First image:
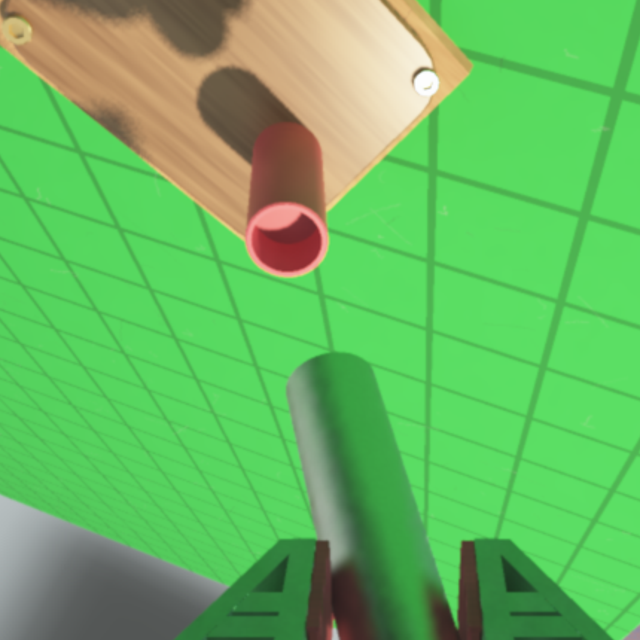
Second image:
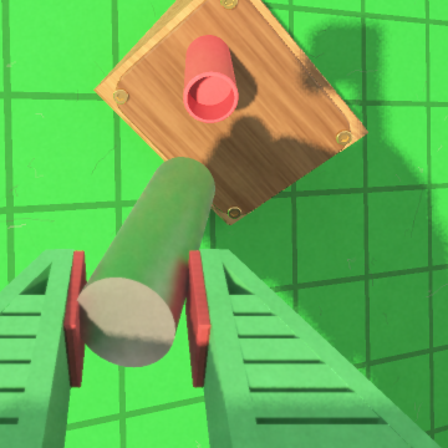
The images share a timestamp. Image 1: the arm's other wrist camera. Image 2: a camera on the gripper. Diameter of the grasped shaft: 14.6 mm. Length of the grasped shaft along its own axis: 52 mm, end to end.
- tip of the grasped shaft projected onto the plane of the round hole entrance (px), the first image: [321, 232]
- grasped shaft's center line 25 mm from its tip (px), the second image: [161, 236]
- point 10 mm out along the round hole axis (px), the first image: [286, 264]
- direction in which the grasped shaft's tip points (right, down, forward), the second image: [0.24, -0.32, 0.92]
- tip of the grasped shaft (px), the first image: [330, 386]
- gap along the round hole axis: 53.5 mm
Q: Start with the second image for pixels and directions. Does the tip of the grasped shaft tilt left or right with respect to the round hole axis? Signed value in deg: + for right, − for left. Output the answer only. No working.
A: 8
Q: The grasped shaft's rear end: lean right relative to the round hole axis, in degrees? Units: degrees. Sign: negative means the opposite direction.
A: -8
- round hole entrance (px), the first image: [286, 241]
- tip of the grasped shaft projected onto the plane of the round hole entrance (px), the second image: [186, 102]
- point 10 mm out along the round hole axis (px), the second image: [211, 110]
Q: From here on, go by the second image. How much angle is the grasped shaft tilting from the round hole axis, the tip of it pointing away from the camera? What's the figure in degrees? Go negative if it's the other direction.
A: 9
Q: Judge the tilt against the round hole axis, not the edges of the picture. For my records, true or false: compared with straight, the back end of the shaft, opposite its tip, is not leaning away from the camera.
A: True
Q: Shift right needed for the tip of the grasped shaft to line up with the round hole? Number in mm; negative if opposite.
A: 7.5
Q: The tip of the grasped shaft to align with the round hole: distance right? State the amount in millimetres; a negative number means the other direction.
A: 7.5
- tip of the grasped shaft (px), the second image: [183, 187]
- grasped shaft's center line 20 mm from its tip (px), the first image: [356, 481]
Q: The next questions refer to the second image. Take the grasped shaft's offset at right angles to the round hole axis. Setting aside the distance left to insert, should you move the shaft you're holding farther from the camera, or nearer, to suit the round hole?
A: Nearer
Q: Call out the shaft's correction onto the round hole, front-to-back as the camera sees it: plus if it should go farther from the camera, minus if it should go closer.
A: -1.1 mm
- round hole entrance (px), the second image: [210, 98]
